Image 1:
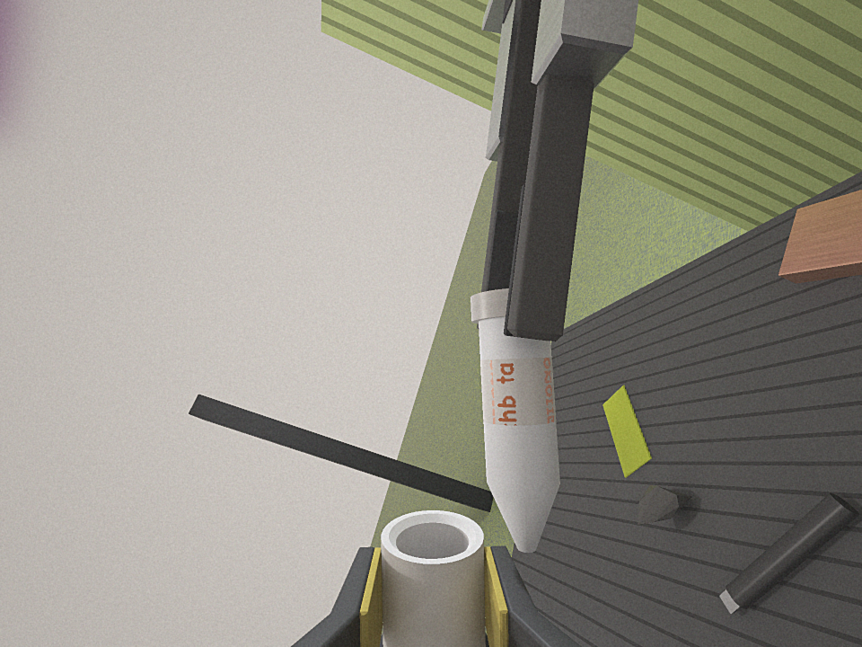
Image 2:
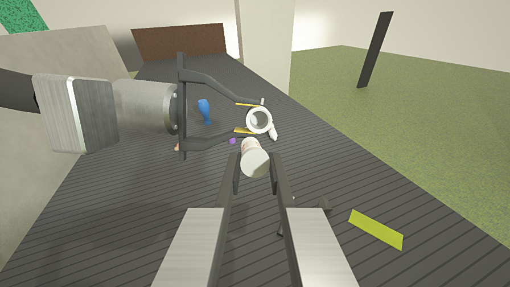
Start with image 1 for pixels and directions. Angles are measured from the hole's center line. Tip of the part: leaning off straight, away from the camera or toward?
Toward
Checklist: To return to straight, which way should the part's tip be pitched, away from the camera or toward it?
The tip should be pitched 6° away from the camera.
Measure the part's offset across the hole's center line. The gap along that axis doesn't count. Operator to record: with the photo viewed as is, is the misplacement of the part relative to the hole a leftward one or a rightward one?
Rightward
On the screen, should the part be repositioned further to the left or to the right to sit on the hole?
It should be repositioned further to the left.
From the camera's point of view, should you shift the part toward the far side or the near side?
The far side
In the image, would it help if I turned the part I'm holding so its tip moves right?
No
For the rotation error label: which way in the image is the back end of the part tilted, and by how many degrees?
Left, 2°
